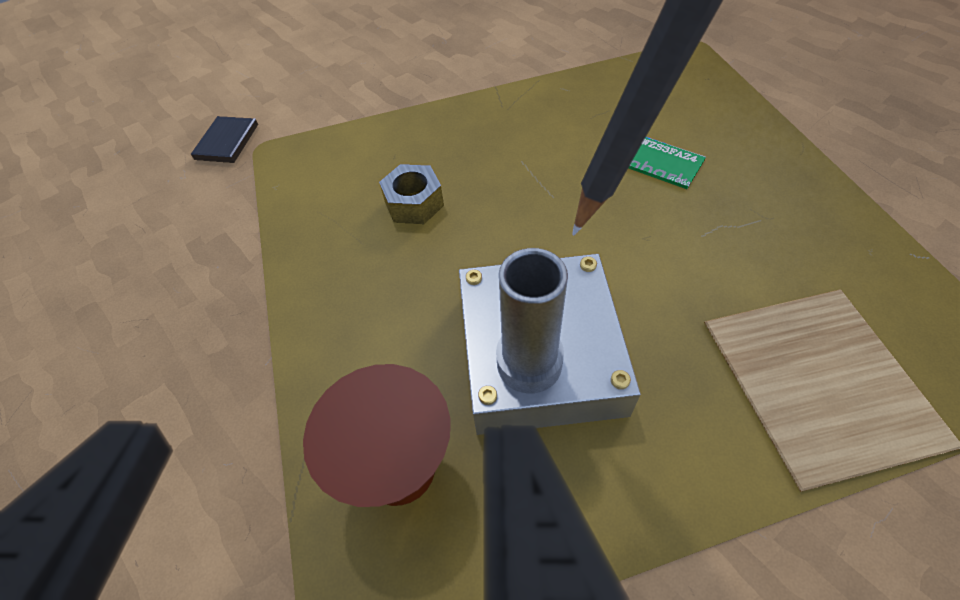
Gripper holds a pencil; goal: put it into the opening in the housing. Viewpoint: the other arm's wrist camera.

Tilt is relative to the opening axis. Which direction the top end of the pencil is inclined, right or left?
It is inclined to the right.

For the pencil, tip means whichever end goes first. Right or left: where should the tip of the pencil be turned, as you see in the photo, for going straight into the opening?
right

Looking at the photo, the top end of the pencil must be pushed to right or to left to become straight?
left

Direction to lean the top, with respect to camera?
Away from the camera.

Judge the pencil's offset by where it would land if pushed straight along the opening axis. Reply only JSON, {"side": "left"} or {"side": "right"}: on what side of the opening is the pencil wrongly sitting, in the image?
{"side": "right"}

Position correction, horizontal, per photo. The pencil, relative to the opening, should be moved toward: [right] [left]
Left

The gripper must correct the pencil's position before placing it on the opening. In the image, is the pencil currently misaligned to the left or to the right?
To the right

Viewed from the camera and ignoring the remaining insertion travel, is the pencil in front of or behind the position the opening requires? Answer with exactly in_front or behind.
behind

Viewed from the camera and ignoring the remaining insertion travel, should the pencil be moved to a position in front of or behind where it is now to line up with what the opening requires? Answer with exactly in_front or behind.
in_front

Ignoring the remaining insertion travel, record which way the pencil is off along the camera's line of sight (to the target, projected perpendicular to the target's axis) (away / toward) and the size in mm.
Away, 12.0 mm
